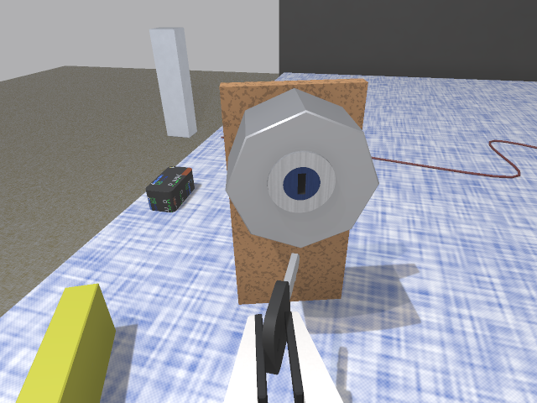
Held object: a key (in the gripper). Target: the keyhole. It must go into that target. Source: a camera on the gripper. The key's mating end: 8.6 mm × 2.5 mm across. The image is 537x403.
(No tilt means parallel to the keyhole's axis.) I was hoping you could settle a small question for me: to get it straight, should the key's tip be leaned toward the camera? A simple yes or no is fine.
Yes
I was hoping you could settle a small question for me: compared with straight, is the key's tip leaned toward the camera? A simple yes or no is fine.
No
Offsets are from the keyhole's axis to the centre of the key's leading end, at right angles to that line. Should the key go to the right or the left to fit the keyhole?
It should go to the right.
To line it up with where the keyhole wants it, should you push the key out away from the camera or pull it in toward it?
Pull in
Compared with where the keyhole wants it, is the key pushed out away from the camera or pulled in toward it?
Pushed out
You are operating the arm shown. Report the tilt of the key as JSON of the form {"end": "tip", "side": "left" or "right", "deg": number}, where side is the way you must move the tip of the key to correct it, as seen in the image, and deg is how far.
{"end": "tip", "side": "left", "deg": 16}
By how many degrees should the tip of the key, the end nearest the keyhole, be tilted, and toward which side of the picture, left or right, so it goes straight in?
16° to the left
